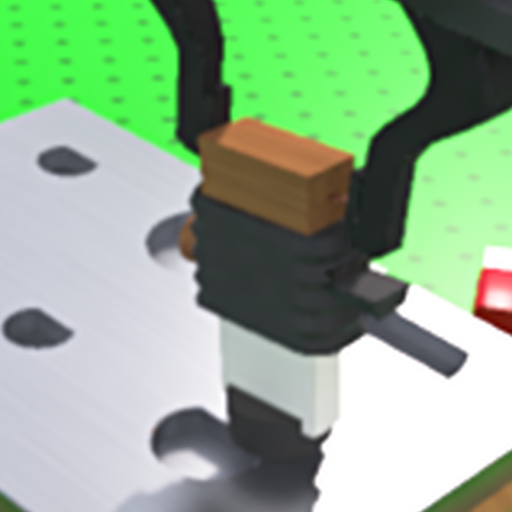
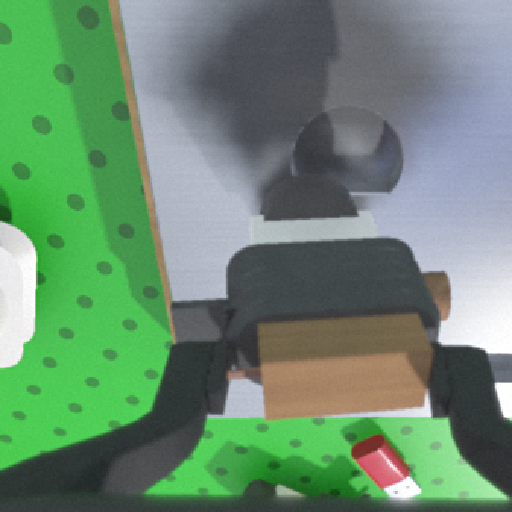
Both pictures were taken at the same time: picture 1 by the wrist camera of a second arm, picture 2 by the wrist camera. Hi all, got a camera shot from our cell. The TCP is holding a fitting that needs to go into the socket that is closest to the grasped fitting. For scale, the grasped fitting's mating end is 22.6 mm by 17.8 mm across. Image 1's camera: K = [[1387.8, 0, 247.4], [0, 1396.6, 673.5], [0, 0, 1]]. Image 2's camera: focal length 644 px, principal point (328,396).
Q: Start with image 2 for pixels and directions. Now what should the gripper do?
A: Swing the fitting's tail end 6.2° left, pivoting on its tip. Move the fitting 9.4 mm right and 12.1 mm towards the camera. Then slide it straight in.
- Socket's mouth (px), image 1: (208,440)
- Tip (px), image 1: (281,430)
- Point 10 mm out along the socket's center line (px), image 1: (209,400)
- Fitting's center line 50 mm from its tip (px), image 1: (276,195)
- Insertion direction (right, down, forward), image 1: [-0.04, 0.68, 0.73]
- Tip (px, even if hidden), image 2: (307,219)
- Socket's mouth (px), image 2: (347,163)
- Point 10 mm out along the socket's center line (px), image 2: (349,182)
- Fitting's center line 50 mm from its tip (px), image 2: (338,351)
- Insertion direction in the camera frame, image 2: [-0.02, -0.67, 0.74]
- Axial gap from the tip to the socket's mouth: 1.3 mm
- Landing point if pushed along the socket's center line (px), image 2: (307,216)
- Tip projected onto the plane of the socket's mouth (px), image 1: (281,435)
